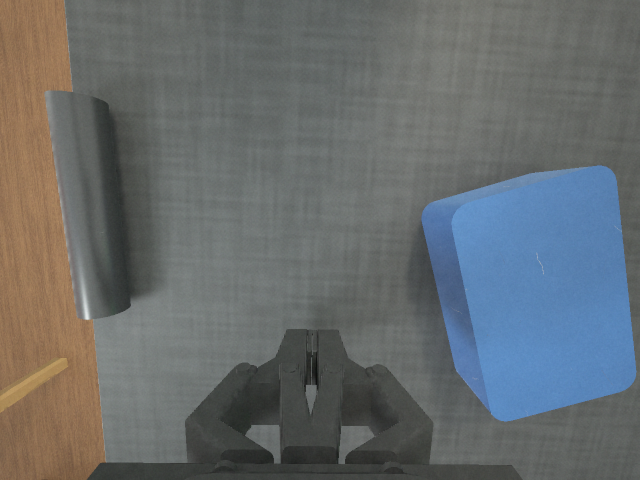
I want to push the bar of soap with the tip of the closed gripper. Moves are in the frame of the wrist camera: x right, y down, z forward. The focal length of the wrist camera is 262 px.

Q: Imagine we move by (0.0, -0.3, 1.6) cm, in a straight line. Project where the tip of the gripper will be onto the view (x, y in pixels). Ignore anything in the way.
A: (312, 327)

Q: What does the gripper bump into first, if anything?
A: The table
